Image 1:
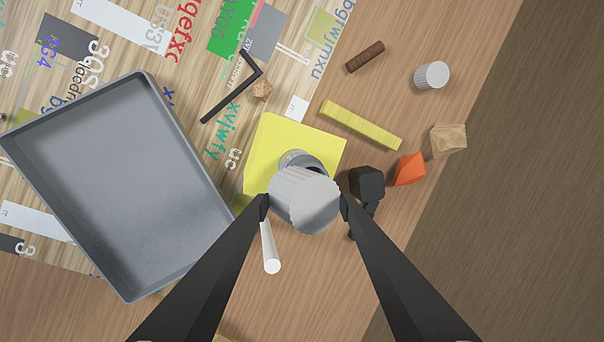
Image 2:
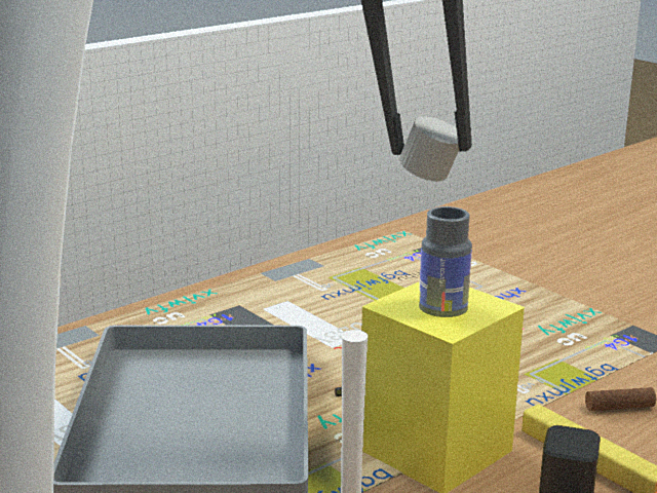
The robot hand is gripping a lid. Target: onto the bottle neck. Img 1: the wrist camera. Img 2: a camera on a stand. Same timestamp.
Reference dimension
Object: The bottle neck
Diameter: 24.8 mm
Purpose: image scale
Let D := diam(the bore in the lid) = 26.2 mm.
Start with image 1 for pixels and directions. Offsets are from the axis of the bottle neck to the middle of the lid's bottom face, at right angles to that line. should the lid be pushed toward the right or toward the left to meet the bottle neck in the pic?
toward the right
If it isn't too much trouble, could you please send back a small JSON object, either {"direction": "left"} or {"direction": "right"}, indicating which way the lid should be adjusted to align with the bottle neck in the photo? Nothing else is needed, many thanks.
{"direction": "right"}
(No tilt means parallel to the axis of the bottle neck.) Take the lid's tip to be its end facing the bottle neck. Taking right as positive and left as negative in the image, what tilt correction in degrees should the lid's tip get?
20°
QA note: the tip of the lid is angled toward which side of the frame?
Left
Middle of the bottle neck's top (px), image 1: (311, 182)
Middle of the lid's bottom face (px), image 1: (291, 192)
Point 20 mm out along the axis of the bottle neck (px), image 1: (318, 189)
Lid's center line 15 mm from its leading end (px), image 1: (305, 199)
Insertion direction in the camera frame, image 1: [-0.19, -0.20, 0.96]
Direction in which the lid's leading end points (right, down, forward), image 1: [-0.52, -0.20, 0.83]
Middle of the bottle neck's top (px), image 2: (448, 213)
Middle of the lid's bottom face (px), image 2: (423, 167)
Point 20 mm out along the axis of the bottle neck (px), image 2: (450, 180)
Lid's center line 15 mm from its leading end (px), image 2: (432, 145)
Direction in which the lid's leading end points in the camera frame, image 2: [-0.32, 0.80, 0.50]
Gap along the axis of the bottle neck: 25.3 mm
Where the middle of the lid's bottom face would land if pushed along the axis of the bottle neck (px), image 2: (421, 208)
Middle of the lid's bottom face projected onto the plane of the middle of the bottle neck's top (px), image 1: (285, 182)
